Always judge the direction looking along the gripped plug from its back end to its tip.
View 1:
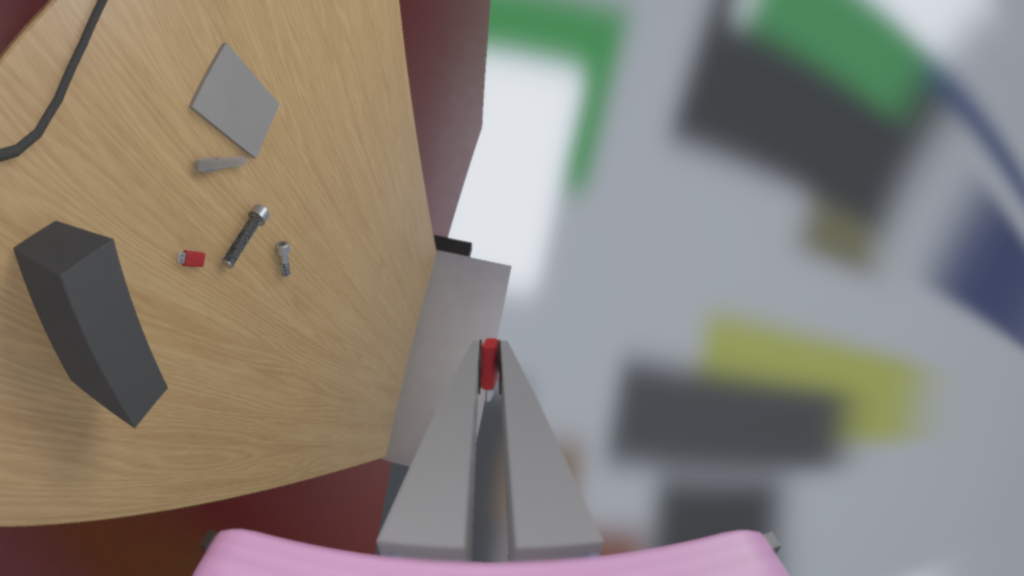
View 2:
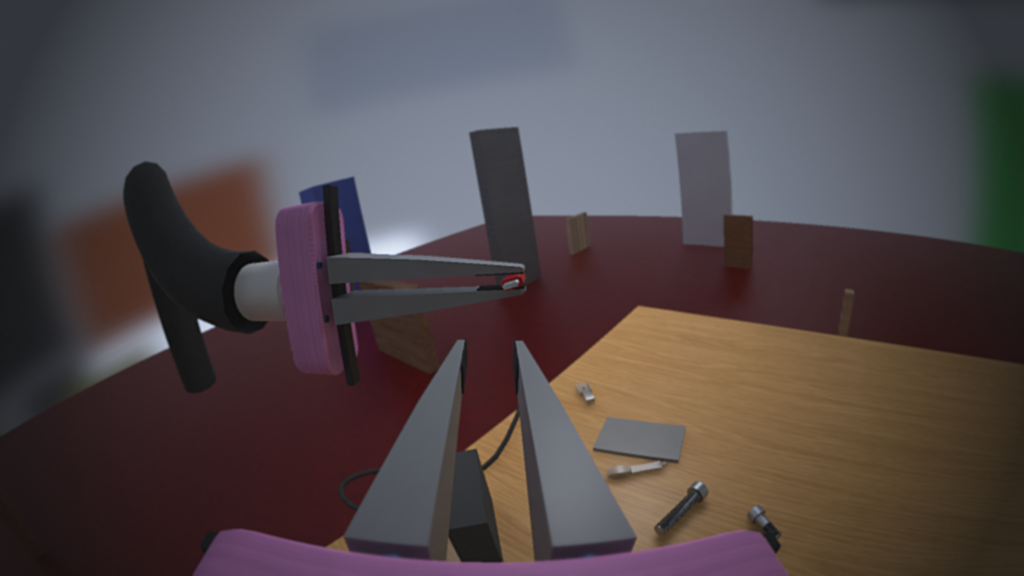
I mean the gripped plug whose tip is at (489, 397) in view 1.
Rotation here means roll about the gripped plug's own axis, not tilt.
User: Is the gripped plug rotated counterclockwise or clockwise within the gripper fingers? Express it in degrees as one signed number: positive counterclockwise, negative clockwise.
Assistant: -13.6
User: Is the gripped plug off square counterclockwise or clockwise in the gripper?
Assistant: Clockwise
